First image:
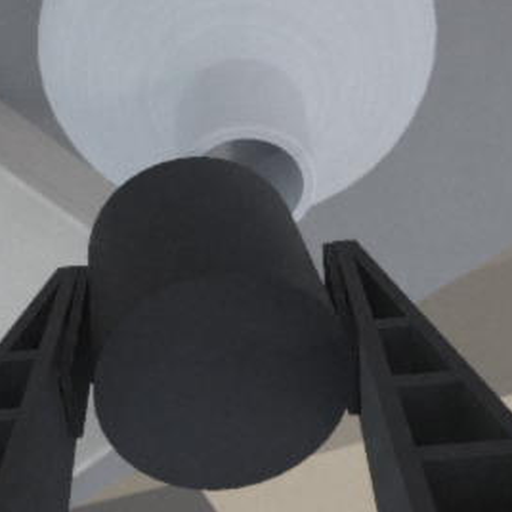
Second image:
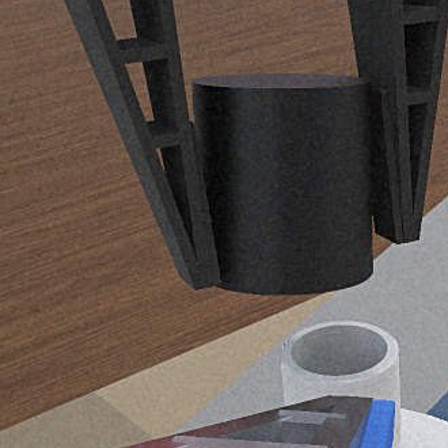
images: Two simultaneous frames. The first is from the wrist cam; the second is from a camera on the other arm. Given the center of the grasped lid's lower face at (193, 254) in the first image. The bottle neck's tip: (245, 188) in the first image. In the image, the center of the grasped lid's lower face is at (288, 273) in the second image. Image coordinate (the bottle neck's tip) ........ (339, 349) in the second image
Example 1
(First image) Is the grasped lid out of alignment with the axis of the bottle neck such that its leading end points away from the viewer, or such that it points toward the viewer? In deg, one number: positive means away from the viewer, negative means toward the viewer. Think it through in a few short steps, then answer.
If it were straight, the grasped lid would be seen about 40° from end-on
It's seen about 28° from end-on
Its rear end leans 40 - 28 = 12° toward the viewer, so its leading end points away from the viewer
=> 12
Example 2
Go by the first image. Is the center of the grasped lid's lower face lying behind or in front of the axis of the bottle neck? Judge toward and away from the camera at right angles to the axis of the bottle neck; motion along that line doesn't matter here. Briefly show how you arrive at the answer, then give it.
The first image: leading end at (193, 254), bottle neck at (245, 188)
The second image: leading end at (288, 273), bottle neck at (339, 349)
Let g be the gap along the axis, d the offset away from the first image's camera, and s the offset to the right in the first image
s ≈ -7.0 mm
In the first image it looks 7.7 mm out along the axis: 0.59 g + 0.81 d + 0.03 s = 7.7
In the second image it looks 12.2 mm out along the axis: 0.85 g - 0.5 d + 0.16 s = 12.2
Solving: g = 15.0 mm, d = -1.2 mm
=> in front
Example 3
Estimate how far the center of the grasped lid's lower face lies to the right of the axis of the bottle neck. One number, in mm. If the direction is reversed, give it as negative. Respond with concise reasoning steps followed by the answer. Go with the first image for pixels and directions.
Leading end at (193, 254), bottle neck at (245, 188)
Gap along the axis ≈ 15.0 mm
Pushed straight on, it lands at (193, 183)
Its miss has a component of 51.7 px to the left
Scale that way ≈ 7.41 px/mm
Offset = 51.7 / 7.41 = 7.0 mm
=> -7.0
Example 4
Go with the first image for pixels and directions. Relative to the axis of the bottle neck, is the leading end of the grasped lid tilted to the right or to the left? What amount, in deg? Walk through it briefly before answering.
Leading end at (193, 254)
20 mm back along its center line: (213, 340)
If it were straight, that would be at (193, 371)
The difference has a component of 21.2 px to the right
At about 9.25 px/mm, that's 21.2 / 9.25 = 2.3 mm
Its rear end leans asin(2.3 / 20) = 7° that way, so its leading end points to the left
=> left, 7 degrees
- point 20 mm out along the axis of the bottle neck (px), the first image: (251, 286)
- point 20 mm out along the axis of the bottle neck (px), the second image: (331, 238)
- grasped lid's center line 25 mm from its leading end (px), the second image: (283, 109)
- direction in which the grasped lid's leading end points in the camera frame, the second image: [-0.01, 0.94, 0.33]
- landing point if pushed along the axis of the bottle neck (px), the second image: (296, 355)
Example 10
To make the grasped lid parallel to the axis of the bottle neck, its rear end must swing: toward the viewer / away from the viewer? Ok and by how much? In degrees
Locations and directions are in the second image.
toward, 13 degrees
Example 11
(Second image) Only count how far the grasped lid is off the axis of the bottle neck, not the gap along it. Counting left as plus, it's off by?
7.0 mm
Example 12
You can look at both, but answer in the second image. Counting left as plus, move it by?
-7.0 mm
